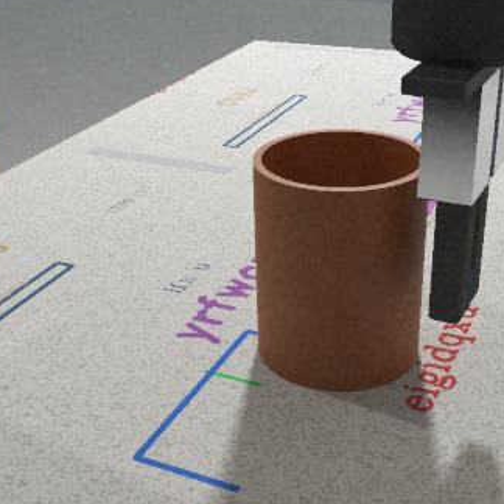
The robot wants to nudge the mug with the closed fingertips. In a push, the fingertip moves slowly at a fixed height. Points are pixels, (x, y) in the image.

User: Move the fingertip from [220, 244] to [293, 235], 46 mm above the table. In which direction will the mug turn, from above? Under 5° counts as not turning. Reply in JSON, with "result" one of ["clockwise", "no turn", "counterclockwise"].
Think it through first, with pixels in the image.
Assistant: In the image, it goes mostly right.
The center of mass is at [344, 262]. Projected to the push's height, it's at [344, 247].
The push's line passes above the center of mass.
Pushing right, above the center of mass, turns it clockwise.
Answer: {"result": "clockwise"}
